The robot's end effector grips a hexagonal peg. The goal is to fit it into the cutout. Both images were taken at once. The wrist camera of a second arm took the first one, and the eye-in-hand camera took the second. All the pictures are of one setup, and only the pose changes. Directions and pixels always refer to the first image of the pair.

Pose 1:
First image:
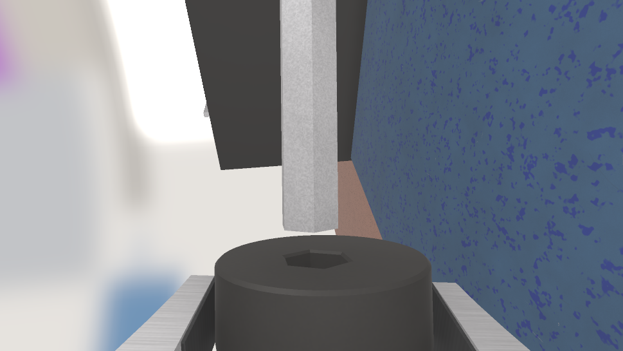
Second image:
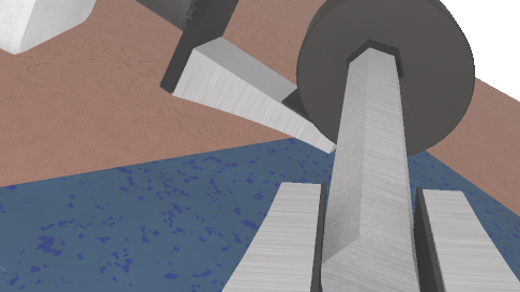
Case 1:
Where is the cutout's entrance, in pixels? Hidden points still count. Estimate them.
(316, 258)
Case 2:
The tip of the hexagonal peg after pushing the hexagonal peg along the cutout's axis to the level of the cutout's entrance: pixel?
(310, 259)

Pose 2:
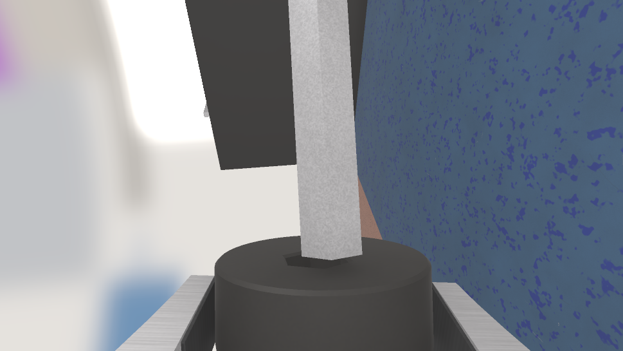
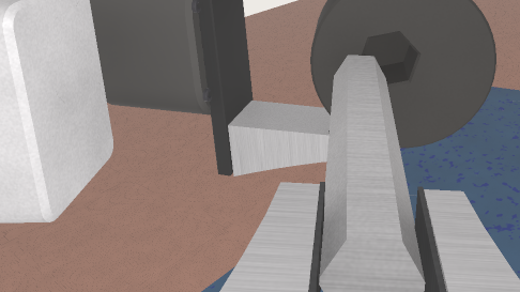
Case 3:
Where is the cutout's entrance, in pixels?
(316, 258)
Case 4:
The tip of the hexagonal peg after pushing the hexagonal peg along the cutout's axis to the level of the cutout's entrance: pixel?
(332, 268)

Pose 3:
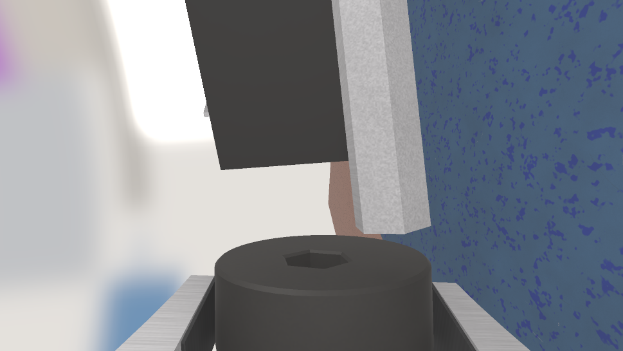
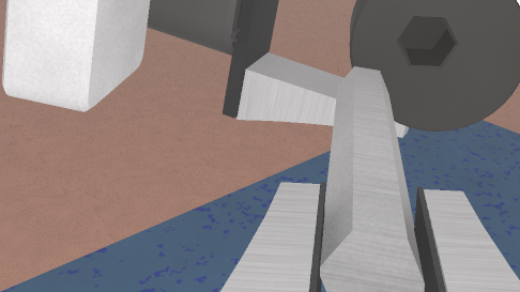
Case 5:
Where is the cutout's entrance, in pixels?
(316, 258)
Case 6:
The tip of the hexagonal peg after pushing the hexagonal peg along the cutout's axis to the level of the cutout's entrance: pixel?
(392, 279)

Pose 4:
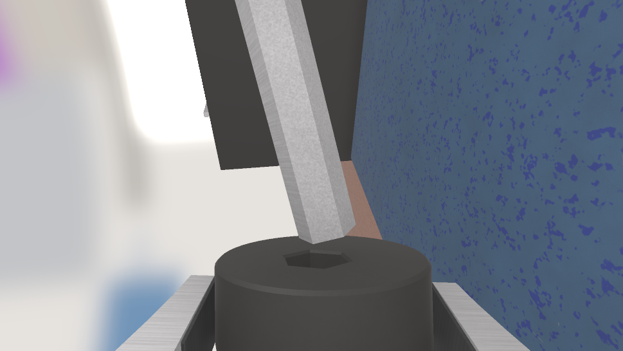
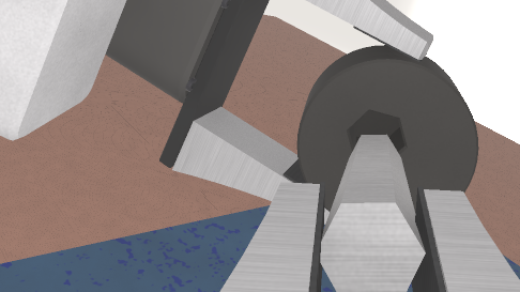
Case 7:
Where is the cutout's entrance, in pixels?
(316, 258)
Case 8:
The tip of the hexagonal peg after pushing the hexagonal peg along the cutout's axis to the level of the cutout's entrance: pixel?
(327, 257)

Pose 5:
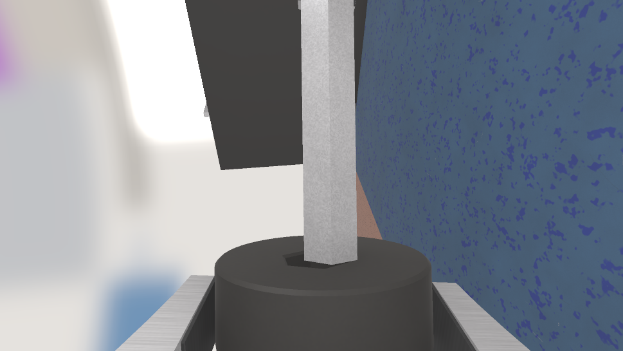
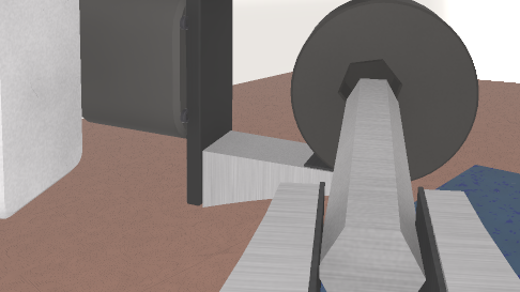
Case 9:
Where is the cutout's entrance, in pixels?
(316, 258)
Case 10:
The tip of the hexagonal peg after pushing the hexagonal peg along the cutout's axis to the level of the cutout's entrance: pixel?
(329, 257)
